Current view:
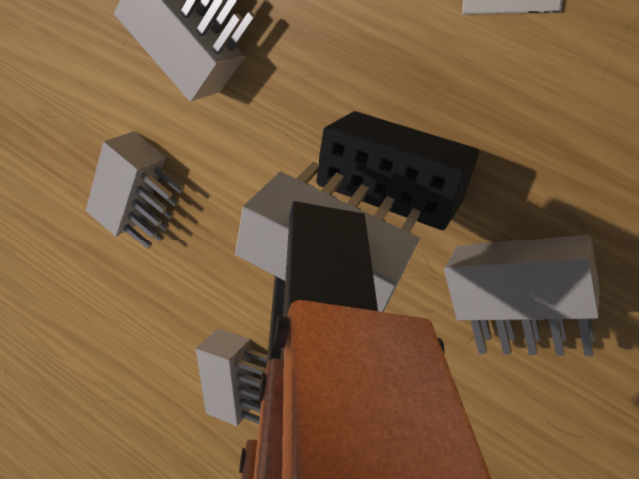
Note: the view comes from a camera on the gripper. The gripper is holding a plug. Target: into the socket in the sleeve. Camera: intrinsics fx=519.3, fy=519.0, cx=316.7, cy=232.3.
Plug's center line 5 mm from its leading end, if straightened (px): [354, 205]
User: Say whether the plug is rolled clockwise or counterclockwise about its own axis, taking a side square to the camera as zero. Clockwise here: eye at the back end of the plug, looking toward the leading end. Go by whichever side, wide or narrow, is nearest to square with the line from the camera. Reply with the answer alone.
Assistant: Counterclockwise
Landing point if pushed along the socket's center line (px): [373, 188]
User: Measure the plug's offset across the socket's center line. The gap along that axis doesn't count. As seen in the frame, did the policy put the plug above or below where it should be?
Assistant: Below
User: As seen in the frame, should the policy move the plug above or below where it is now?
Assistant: Above
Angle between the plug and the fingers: 25.6 degrees
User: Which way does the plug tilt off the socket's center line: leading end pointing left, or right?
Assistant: Left
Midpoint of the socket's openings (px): [383, 177]
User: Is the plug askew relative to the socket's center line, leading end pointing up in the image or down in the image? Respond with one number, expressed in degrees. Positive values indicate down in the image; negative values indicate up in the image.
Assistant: -7.9
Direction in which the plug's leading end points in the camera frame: [0.42, -0.53, 0.73]
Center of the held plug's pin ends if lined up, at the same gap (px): [371, 189]
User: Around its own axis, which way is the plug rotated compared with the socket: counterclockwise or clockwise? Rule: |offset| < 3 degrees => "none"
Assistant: Clockwise
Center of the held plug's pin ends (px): [360, 199]
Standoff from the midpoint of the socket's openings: 10.0 mm
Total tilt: 8.2 degrees
